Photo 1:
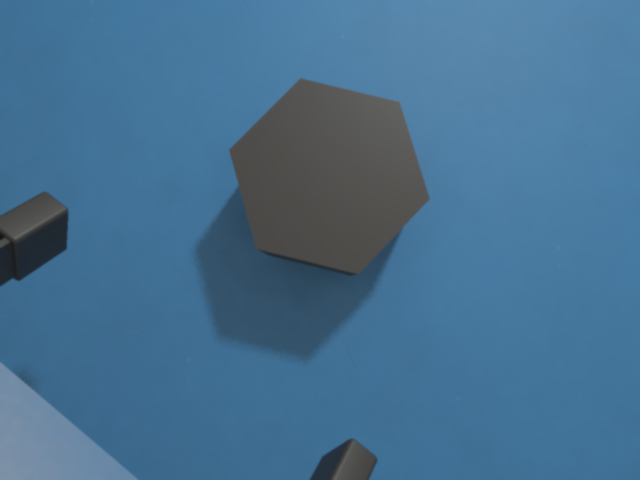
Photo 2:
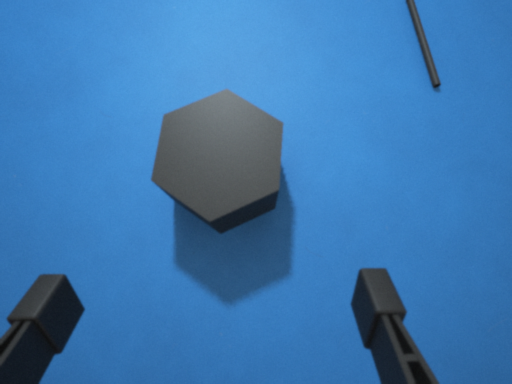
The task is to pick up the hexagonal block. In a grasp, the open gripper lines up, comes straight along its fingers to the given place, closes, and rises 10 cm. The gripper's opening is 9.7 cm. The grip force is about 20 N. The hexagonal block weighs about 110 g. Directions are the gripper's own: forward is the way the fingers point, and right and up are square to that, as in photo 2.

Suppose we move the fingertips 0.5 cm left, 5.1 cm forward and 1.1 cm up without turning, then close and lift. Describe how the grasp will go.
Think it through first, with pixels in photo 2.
Open fingertips: [112, 188] and [317, 183]
Their height above the table: 3.8 cm
Way in: clear.
The fingers overlap it by 1.2 cm from their tips.
They meet a corner or a slope.
That's too steep for friction to hold.
Answer: It slips out of the fingers as they lift.

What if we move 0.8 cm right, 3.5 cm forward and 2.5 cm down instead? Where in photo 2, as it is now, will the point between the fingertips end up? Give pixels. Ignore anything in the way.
[243, 262]

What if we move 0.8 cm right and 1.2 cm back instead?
[236, 320]
